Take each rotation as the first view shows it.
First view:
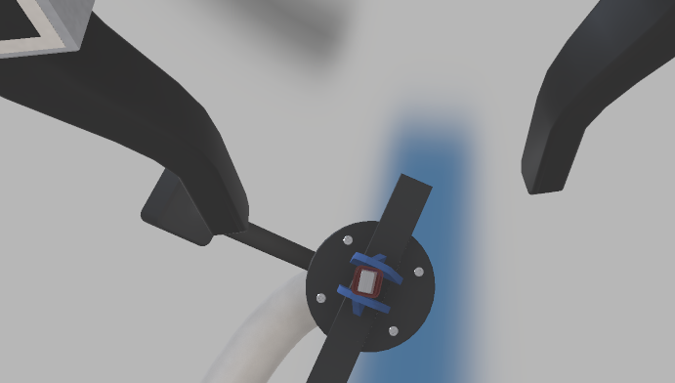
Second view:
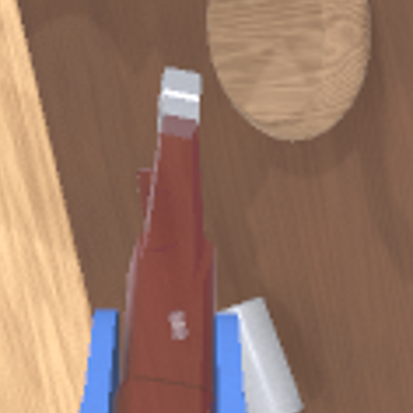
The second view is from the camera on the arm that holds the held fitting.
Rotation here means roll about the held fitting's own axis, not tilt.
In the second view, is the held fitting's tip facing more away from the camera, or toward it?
away

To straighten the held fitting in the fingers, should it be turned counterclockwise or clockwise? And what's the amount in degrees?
12° clockwise

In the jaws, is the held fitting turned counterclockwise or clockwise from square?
counterclockwise
